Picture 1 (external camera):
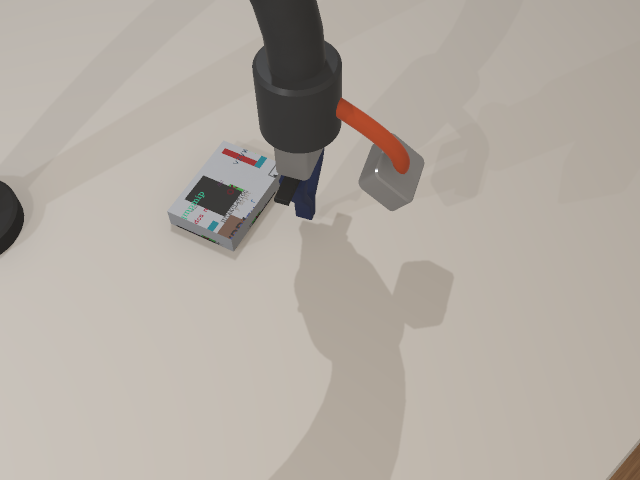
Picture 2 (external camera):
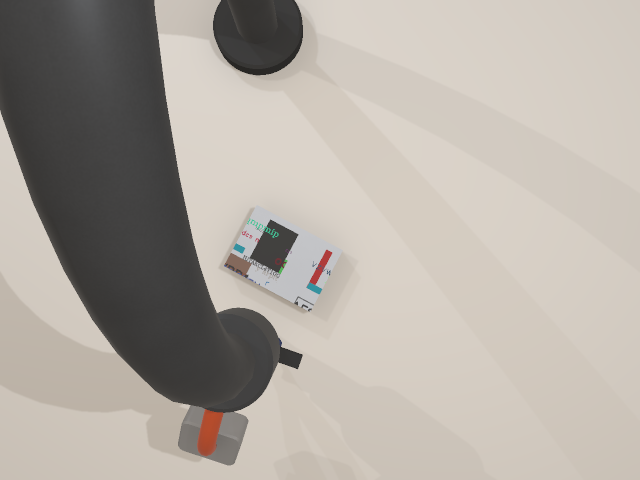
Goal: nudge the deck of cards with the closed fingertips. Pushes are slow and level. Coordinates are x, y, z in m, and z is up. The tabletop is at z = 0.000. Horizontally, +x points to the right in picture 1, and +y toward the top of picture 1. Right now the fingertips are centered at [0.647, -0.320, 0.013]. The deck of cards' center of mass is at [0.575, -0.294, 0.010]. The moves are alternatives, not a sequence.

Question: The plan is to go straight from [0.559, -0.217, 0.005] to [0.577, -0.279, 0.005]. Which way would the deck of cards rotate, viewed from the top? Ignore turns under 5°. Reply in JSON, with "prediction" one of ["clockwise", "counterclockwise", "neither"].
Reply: {"prediction": "clockwise"}

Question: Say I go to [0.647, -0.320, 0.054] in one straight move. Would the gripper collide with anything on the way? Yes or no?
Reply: No

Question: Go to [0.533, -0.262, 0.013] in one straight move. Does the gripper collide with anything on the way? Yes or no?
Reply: Yes

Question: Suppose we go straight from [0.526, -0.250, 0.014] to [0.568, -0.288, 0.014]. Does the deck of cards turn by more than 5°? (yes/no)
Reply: no

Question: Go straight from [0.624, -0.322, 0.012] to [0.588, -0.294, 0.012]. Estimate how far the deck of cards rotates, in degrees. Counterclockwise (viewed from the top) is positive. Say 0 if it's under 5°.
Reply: 11

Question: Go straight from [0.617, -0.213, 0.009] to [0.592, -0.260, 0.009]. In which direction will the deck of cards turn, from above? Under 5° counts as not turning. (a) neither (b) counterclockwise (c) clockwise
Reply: a

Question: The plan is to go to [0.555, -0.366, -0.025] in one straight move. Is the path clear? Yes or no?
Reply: No

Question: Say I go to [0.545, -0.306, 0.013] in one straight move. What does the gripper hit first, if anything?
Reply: The deck of cards
